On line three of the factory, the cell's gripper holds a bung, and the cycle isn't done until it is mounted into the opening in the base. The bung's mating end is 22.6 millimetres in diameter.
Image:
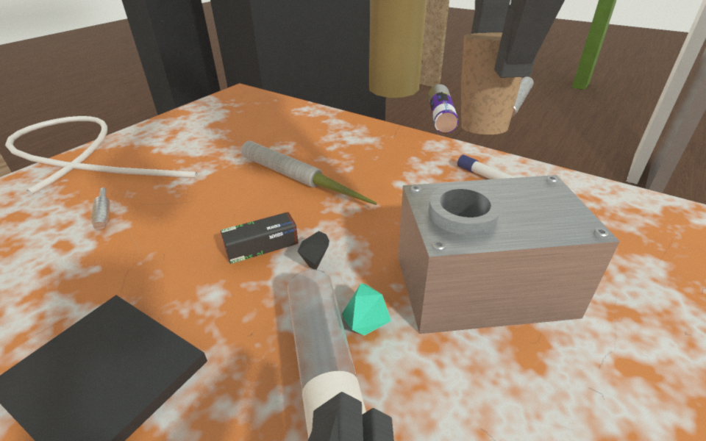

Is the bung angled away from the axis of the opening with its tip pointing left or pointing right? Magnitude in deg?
3° right
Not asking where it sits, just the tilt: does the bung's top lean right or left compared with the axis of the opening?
Left
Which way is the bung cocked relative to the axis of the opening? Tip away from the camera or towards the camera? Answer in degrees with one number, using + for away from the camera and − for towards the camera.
-7
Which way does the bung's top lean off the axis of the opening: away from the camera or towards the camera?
Away
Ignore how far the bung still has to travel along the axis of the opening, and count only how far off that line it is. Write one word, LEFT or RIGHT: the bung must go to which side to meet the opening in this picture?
LEFT
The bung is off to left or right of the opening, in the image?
Right
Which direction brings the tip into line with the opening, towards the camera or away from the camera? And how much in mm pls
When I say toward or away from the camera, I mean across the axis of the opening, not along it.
6.2 mm towards
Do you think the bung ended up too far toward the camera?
No
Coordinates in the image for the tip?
(484, 127)
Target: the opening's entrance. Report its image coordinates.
(465, 202)
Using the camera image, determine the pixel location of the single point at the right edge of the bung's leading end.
(507, 128)
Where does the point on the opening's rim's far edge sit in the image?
(467, 189)
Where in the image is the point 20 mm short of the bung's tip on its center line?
(490, 78)
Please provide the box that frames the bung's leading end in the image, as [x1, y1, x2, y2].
[461, 120, 507, 134]
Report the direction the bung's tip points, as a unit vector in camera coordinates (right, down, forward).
[0.03, 0.87, 0.50]
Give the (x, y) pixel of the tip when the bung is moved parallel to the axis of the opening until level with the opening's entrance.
(471, 196)
